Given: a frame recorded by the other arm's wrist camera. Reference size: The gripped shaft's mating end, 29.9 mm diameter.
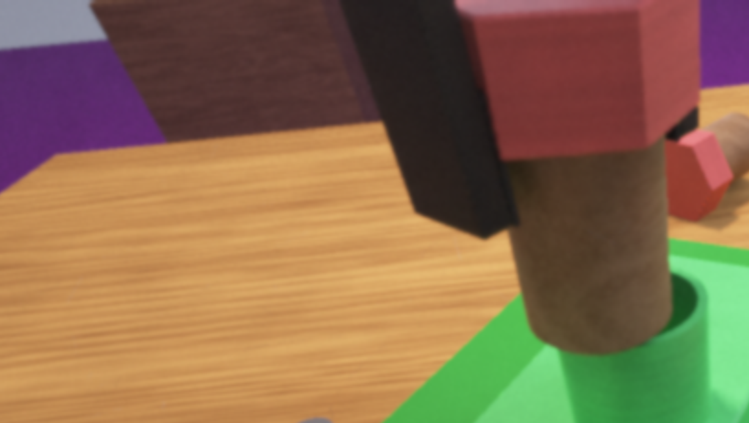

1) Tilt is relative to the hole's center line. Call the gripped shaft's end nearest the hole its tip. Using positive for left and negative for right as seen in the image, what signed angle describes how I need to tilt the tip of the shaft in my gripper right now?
-2°
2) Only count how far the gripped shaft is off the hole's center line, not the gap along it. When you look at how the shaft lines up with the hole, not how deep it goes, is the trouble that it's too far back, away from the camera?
No
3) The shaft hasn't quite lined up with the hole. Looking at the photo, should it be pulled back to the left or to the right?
It should be pulled back to the right.
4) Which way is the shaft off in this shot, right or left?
It's off to the left.
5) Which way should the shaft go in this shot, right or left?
It should go right.
